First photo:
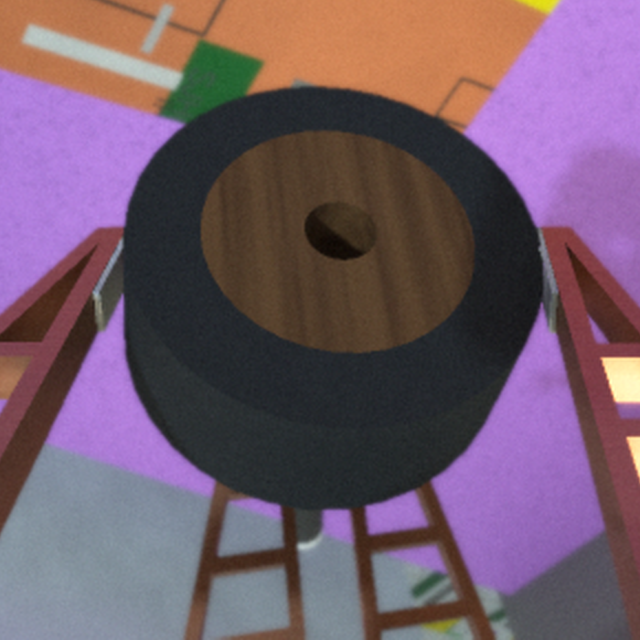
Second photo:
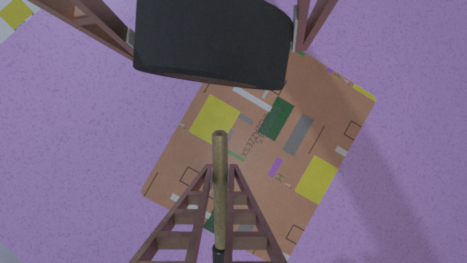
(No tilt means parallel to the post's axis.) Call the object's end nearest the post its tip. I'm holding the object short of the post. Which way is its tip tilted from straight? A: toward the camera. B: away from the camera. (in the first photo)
A

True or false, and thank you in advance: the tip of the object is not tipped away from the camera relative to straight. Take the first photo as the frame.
True

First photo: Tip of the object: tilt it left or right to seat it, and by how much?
Right by 7.1°

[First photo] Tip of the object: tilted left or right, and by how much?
Left by 7.1°

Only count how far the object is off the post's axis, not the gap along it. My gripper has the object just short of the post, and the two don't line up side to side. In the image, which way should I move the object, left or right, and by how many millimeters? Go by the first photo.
Left, 2.4 mm

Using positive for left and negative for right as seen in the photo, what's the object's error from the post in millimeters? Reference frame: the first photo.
-2.4 mm

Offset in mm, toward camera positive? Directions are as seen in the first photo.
27.1 mm
